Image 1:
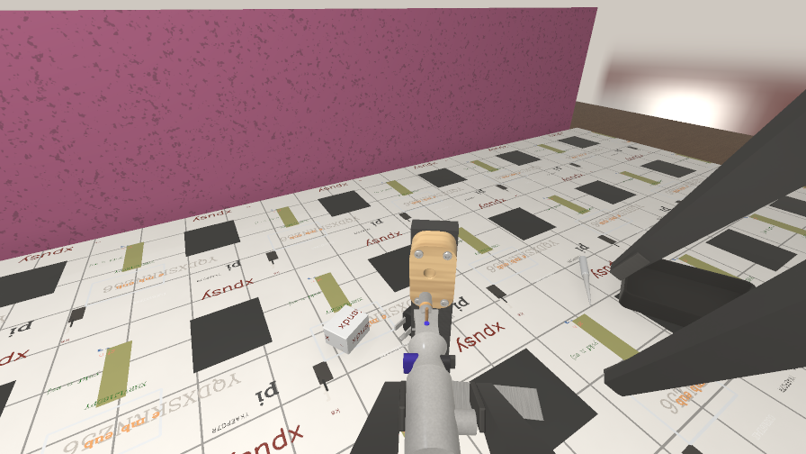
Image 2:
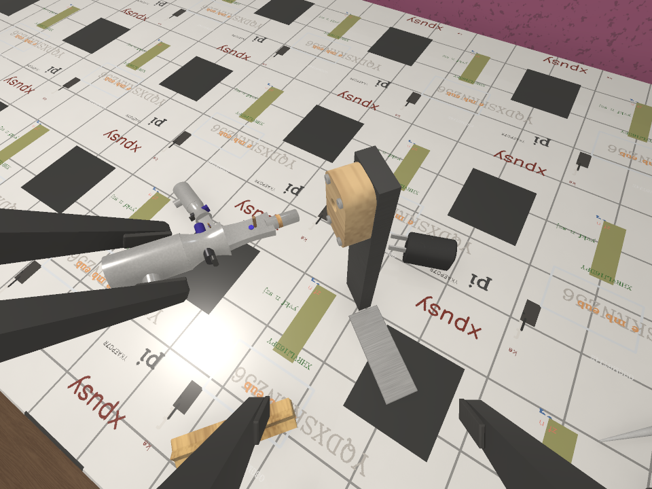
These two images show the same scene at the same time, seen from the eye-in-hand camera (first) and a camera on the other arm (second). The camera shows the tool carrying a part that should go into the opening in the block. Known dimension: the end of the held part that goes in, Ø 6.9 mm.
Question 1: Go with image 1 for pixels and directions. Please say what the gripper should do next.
Swing the part's rear end 5° to the left and 7° further from the camera, pivoting on its tip. Shift the part 1 mm to the right. Then push it straight in.
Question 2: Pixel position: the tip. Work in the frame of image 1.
[425, 296]
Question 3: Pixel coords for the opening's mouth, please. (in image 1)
[429, 273]
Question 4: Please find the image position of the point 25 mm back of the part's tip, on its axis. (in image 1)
[426, 327]
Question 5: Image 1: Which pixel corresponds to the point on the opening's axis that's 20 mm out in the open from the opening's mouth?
[427, 296]
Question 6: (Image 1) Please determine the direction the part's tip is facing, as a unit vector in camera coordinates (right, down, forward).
[0.03, -0.41, 0.91]
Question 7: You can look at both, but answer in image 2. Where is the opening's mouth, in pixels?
[333, 205]
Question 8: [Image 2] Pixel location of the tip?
[297, 215]
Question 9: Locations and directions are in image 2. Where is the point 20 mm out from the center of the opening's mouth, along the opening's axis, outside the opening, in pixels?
[298, 217]
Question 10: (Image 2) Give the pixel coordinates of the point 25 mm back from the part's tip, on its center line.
[250, 230]
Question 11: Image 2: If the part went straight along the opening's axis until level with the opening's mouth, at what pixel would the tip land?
[332, 203]
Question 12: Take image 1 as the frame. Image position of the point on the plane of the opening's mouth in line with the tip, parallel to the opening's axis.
[427, 273]
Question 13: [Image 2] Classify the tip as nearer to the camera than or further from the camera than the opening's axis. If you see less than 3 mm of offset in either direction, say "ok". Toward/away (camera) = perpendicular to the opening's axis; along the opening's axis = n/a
ok
